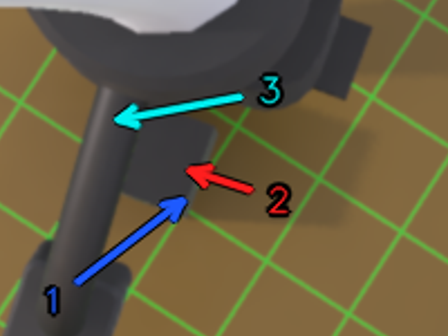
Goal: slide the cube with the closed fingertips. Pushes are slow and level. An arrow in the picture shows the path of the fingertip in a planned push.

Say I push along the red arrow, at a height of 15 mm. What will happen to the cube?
It slides along with almost no turn.
